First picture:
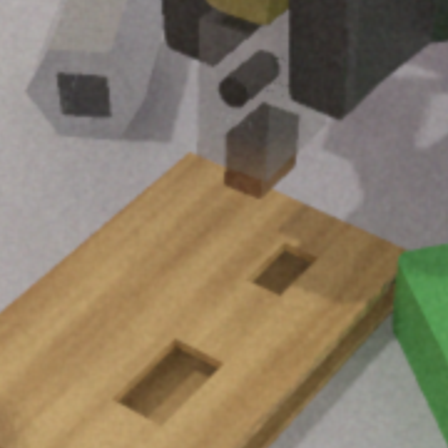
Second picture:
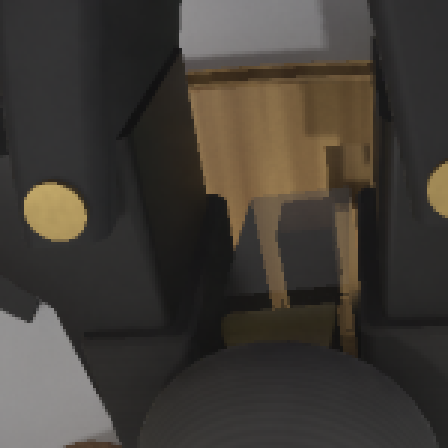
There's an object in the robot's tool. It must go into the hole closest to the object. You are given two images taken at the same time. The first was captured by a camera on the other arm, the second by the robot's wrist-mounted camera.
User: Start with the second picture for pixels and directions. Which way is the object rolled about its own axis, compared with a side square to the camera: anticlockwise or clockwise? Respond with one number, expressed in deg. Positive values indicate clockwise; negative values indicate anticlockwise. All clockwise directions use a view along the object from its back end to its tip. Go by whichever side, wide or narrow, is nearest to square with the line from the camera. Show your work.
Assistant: Across its tip, its midline runs from (290, 237) to (336, 232)
Square to the camera, that would run from (290, 232) to (336, 237)
So it's rolled about 13° anticlockwise
Answer: -13

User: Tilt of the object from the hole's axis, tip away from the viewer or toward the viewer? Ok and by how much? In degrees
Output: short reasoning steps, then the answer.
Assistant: Tip at (313, 235)
30 mm back along its center line: (299, 368)
If it were straight, that would be at (303, 388)
The difference has a component of 19.1 px toward the viewer
At about 6.95 px/mm, that's 19.1 / 6.95 = 2.7 mm
Its back end leans asin(2.7 / 30) = 5° that way, so its tip points away from the viewer
Answer: Away, 5°

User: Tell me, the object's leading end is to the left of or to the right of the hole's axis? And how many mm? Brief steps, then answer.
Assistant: Tip at (313, 235), hole at (348, 178)
Gap along the axis ≈ 17.2 mm
Pushed straight in, it lands at (318, 177)
Its miss has a component of 30.6 px to the left
Scale that way ≈ 6.32 px/mm
Offset = 30.6 / 6.32 = 4.8 mm
Answer: Left, 4.8 mm

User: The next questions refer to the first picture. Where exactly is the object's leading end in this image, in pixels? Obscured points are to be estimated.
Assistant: (260, 177)

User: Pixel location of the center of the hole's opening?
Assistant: (282, 268)

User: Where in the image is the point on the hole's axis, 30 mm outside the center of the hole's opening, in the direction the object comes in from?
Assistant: (284, 124)

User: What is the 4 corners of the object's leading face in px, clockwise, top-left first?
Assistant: (225, 186), (260, 155), (294, 168), (260, 199)

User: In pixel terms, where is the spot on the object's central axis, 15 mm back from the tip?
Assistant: (264, 96)

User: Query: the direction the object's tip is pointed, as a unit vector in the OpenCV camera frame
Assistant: [-0.06, 0.72, 0.70]

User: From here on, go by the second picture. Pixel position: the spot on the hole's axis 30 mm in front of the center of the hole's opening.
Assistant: (348, 291)

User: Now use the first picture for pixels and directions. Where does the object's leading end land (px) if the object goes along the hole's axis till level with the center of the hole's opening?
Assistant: (260, 256)

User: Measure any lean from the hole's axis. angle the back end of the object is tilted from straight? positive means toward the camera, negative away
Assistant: -5°

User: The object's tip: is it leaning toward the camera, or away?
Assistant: toward

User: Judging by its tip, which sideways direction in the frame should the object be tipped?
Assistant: Right

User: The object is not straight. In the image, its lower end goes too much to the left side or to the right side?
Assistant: left
